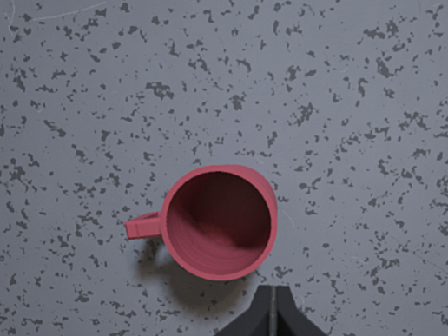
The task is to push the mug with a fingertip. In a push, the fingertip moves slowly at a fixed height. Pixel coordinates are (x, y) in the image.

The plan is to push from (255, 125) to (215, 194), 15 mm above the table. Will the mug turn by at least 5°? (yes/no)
yes

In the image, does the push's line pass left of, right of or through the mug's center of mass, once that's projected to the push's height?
Left of it

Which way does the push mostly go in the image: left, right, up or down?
down
